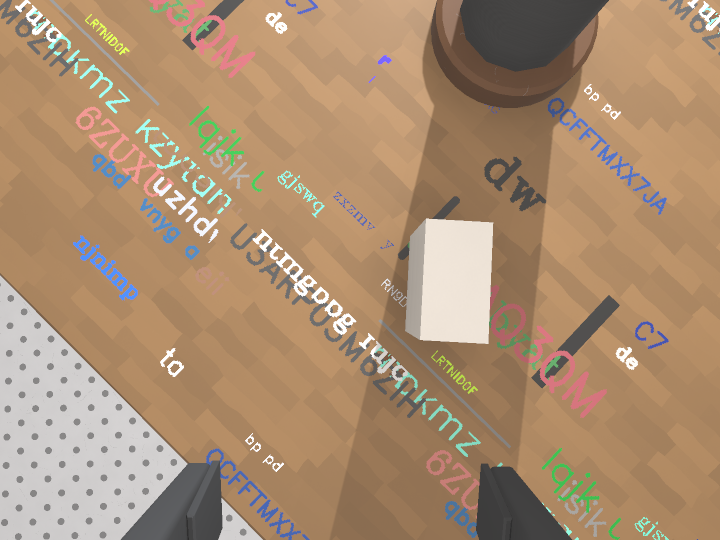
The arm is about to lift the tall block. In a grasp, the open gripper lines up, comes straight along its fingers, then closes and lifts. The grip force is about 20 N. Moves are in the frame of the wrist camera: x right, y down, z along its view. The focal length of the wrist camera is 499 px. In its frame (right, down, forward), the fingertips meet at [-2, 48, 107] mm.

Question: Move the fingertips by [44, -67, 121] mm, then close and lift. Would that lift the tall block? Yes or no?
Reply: Yes

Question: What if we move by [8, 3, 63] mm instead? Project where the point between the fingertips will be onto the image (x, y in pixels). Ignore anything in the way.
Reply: [377, 421]

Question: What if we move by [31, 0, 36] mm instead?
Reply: [461, 438]
